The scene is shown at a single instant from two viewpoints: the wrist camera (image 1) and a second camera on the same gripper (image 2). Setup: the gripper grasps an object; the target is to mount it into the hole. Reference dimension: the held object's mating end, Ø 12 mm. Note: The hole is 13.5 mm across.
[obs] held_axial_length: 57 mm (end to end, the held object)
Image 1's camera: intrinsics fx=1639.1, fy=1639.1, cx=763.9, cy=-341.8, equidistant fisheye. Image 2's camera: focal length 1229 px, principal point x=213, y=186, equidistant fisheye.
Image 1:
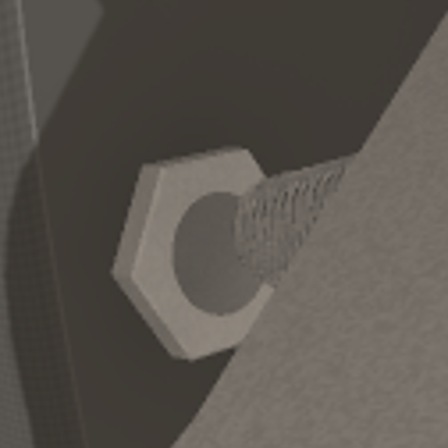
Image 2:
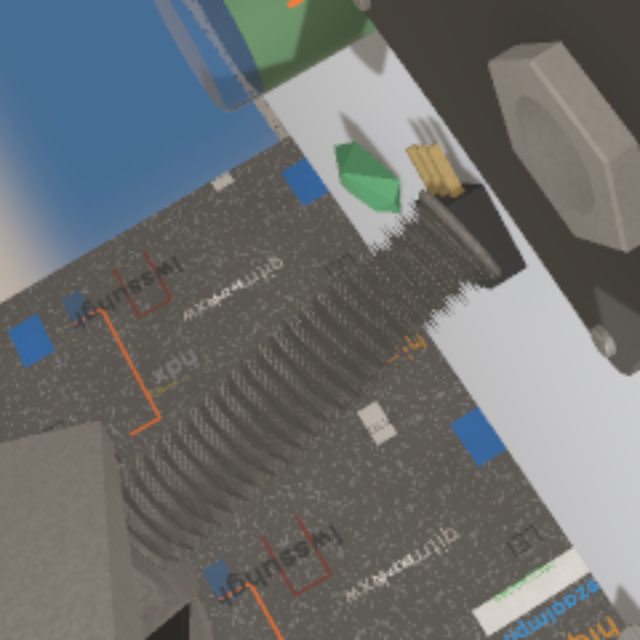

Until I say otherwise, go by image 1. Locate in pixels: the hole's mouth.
x=221, y=253
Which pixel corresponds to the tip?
x=281, y=234
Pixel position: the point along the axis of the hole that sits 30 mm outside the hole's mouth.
x=423, y=275
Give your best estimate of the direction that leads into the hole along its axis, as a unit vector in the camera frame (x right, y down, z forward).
[-0.85, 0.17, 0.50]
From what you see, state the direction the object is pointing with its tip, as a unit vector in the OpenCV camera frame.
[-0.71, 0.37, 0.60]
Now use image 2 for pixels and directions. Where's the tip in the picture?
x=463, y=229
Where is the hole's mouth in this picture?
x=554, y=155
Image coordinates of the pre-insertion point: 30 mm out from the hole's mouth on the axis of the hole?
x=294, y=312
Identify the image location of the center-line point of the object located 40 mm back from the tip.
x=171, y=497
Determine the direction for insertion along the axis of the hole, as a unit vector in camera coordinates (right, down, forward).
[0.86, -0.50, 0.06]
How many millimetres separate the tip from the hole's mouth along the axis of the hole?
11.2 mm
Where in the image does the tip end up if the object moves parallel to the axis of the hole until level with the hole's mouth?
x=555, y=173
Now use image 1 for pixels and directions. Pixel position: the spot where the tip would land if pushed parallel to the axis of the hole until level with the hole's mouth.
x=212, y=226
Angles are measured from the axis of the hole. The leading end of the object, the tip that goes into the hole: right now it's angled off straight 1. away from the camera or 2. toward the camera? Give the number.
1
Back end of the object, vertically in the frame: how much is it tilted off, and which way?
9°, up
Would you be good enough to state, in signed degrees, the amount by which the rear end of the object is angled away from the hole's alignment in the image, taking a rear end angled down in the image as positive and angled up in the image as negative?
-9°
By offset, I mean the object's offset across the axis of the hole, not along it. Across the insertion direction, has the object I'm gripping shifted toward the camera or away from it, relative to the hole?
It has shifted toward the camera.
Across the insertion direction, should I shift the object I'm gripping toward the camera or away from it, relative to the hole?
I should shift it away from the camera.
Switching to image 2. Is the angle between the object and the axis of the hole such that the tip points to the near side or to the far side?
Near side
